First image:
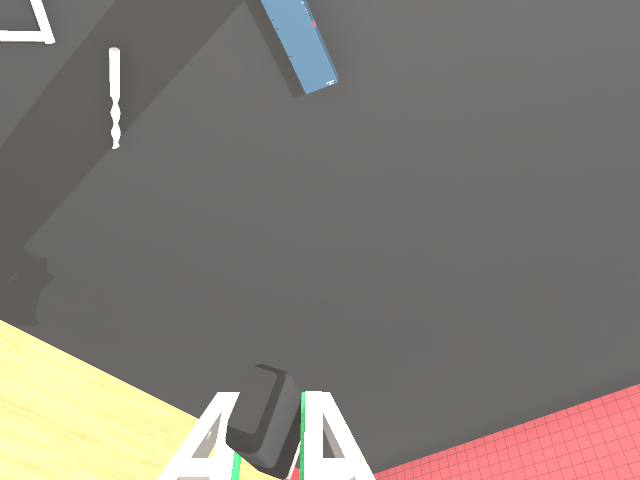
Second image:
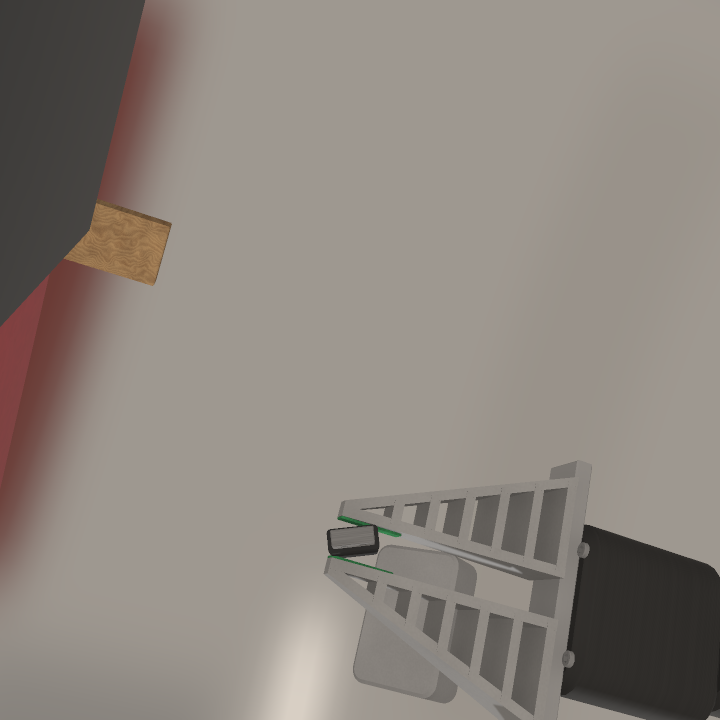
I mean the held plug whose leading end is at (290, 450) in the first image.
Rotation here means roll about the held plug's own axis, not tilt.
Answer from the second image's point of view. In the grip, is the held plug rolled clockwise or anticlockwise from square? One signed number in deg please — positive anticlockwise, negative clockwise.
+20
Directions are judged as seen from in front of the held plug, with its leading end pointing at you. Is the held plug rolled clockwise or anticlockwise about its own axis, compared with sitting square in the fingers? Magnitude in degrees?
Anticlockwise, 20°
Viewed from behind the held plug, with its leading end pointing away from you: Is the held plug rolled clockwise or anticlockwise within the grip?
Clockwise
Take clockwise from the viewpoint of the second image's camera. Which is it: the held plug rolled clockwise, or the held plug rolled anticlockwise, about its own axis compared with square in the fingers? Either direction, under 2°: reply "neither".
Anticlockwise
